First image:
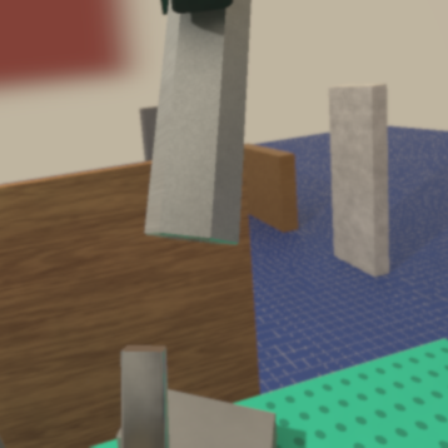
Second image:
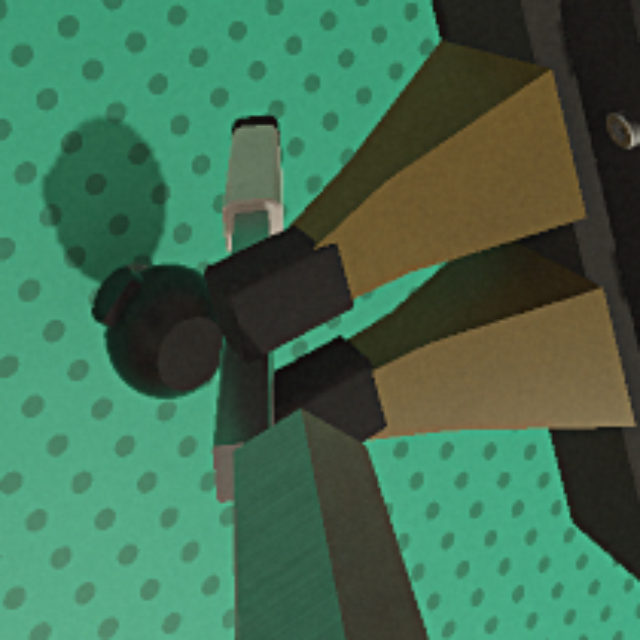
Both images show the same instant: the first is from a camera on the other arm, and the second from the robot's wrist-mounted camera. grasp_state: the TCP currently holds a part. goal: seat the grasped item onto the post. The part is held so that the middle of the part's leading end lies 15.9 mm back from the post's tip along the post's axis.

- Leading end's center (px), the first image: [189, 239]
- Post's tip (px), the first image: [144, 348]
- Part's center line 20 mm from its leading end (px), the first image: [199, 114]
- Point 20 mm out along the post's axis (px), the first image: [141, 220]
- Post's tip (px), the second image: [243, 471]
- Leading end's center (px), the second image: [300, 487]
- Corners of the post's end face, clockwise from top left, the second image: [211, 446], [270, 440], [275, 496], [217, 503]
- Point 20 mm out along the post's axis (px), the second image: [238, 614]
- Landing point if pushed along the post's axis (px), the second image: [295, 392]
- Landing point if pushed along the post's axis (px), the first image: [196, 356]

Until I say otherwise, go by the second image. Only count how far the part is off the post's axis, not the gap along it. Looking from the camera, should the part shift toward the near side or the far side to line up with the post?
Far side

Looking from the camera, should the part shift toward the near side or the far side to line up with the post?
Far side

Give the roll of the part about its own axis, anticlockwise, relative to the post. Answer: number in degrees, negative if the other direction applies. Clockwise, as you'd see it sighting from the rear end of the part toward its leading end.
24

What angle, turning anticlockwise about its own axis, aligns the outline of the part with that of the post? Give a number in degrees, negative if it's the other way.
-24

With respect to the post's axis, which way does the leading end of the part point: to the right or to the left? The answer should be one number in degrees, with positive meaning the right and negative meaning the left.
-3

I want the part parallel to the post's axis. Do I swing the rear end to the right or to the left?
Left

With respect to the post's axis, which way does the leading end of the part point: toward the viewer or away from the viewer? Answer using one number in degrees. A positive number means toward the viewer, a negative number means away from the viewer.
-8

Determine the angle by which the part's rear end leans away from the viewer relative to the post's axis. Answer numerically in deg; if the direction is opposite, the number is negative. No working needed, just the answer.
-8
